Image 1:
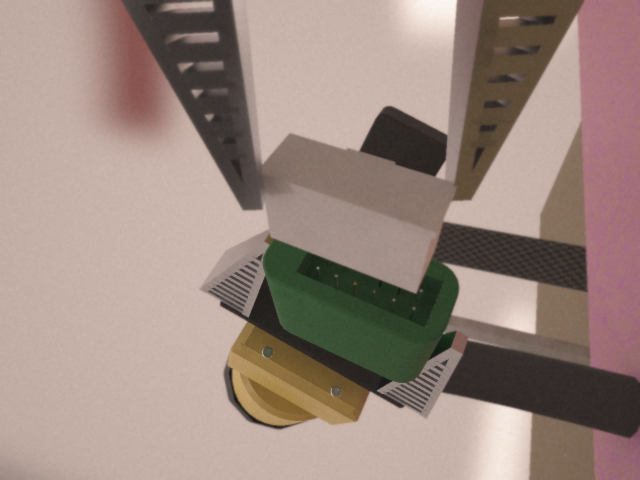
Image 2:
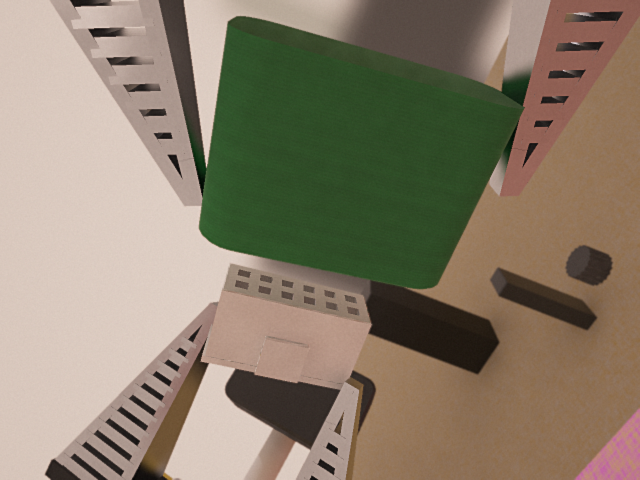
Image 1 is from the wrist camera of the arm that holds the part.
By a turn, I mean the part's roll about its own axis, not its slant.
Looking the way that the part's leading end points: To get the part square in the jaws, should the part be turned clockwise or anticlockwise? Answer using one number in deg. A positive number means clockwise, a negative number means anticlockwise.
-28
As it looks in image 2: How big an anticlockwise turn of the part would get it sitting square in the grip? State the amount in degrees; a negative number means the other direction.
-28
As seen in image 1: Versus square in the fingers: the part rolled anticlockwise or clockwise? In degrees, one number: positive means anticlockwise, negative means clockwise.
-28
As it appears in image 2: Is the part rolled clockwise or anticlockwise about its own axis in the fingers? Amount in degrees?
28° anticlockwise
